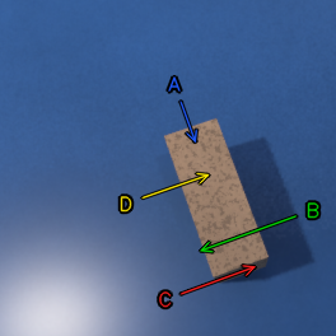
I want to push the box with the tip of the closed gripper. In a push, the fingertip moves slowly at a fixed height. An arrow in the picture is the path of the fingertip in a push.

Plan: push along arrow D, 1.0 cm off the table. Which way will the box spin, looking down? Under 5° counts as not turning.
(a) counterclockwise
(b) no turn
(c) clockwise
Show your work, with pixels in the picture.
The push goes from (142, 197) to (208, 175).
In the picture, it goes mostly right.
The center of mass is at (218, 205). Projected to the push's height, it's at (219, 209).
The push's line passes above the center of mass.
Pushing right, above the center of mass, turns it clockwise.
Answer: c
